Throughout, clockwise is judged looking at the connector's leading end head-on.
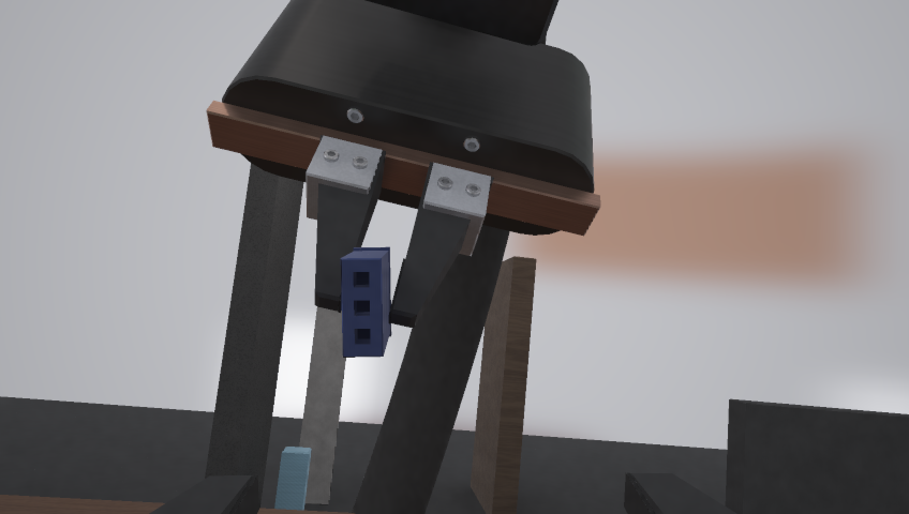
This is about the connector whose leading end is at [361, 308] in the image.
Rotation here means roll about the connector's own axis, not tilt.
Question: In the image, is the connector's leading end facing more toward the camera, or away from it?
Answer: toward

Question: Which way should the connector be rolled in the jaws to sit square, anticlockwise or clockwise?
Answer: clockwise

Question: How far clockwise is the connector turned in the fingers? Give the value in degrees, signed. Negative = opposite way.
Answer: -14
